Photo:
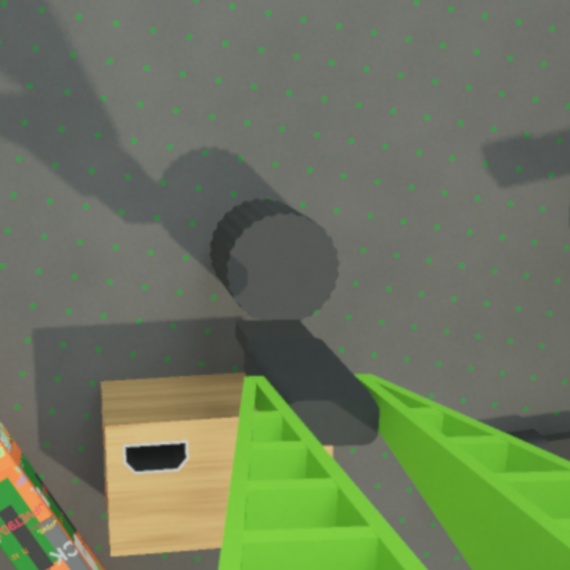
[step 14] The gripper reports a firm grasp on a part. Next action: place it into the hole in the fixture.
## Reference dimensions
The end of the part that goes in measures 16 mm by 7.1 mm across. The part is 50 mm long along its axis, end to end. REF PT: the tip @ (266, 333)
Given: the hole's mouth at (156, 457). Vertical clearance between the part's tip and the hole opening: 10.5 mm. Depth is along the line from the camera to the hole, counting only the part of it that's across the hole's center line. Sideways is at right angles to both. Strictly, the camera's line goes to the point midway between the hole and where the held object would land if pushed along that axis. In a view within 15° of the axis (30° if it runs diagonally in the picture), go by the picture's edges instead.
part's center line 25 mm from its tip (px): (294, 371)
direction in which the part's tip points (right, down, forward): [-0.08, -0.18, 0.98]
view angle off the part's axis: 24°
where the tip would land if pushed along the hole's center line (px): (257, 320)
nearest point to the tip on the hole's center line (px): (160, 476)
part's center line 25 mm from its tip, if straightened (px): (294, 368)
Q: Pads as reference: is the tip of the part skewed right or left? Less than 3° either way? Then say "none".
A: none
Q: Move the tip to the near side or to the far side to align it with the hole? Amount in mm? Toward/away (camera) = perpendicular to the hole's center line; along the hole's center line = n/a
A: 23.8 mm to the far side
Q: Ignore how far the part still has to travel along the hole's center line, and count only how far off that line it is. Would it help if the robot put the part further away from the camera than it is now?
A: Yes
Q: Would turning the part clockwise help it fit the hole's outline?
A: No.
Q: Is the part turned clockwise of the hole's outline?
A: Yes.
